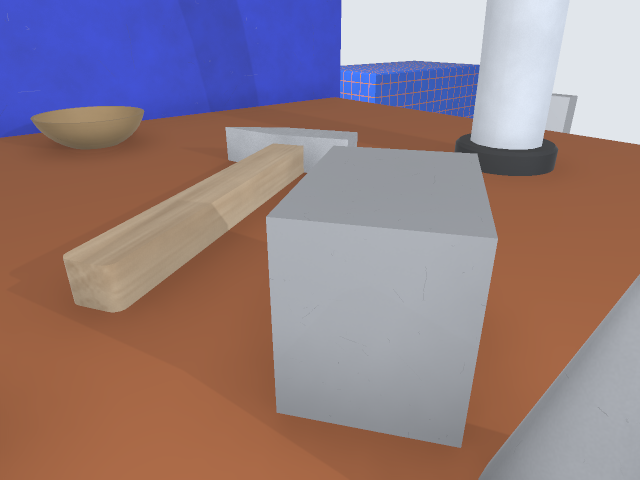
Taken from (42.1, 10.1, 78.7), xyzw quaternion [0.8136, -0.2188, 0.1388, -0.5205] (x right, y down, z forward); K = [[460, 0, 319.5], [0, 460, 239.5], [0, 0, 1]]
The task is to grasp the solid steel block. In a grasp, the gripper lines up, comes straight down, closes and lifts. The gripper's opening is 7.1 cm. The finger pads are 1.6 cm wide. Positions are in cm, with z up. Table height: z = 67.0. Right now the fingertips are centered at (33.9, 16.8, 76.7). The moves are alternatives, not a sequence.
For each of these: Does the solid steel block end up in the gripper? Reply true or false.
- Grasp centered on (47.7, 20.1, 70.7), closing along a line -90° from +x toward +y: false
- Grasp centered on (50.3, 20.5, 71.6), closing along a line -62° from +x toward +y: false
